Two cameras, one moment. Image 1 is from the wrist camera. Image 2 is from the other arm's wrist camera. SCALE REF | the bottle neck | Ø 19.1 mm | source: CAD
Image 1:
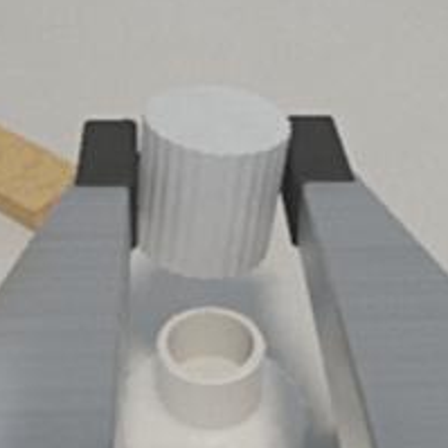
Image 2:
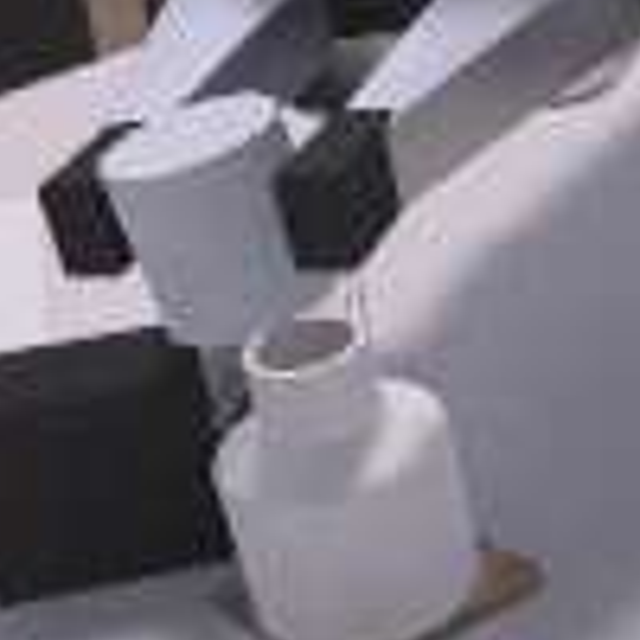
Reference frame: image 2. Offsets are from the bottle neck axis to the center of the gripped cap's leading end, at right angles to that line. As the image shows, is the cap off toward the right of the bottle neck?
No

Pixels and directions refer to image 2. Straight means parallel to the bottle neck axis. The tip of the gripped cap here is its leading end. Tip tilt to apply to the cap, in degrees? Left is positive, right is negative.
+5.8°

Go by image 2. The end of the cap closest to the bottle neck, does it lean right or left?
It leans right.

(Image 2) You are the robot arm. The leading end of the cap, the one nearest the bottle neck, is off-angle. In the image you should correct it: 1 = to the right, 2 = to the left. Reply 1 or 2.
2

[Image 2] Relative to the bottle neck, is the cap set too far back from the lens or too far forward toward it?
Too far forward toward the lens, 11.2 mm.

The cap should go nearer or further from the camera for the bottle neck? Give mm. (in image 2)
Further, 11.2 mm.

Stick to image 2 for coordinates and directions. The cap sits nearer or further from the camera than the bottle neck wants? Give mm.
Nearer, 11.2 mm.

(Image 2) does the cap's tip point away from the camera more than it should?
no

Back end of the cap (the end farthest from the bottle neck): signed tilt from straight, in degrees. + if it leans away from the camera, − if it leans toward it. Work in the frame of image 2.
2.1°
